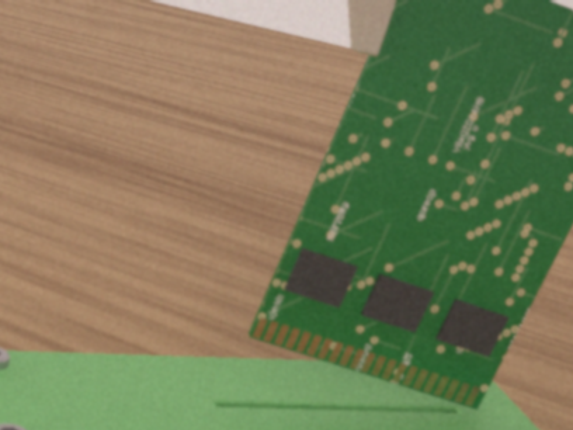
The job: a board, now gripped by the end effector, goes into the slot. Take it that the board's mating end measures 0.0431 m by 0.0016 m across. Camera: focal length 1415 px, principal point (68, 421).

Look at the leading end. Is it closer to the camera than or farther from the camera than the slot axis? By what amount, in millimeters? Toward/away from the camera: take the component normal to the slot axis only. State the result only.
2.6 mm farther
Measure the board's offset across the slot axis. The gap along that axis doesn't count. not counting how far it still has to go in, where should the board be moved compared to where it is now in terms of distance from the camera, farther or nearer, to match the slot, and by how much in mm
nearer, 2.6 mm
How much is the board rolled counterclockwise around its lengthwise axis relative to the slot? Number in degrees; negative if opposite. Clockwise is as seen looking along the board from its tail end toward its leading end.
-6
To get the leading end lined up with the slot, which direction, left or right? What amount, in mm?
3.1 mm left
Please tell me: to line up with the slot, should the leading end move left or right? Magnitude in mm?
3.1 mm left
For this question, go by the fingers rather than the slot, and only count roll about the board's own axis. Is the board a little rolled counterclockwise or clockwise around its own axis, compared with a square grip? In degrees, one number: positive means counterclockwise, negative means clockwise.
11
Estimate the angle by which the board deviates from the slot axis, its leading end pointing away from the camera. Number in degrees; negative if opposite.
-5
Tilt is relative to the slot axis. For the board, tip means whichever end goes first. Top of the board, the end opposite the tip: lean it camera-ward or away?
Camera-ward
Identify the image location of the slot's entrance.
(338, 406)
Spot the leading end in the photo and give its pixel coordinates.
(363, 372)
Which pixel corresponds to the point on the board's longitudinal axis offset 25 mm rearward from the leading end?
(426, 240)
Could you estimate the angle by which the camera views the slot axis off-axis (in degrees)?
66
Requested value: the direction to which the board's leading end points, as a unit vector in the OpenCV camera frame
[-0.33, 0.86, 0.39]
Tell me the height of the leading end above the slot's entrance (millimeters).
6.0
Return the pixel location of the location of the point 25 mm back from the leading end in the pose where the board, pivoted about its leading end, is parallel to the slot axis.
(392, 234)
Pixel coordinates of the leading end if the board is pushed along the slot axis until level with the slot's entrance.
(357, 404)
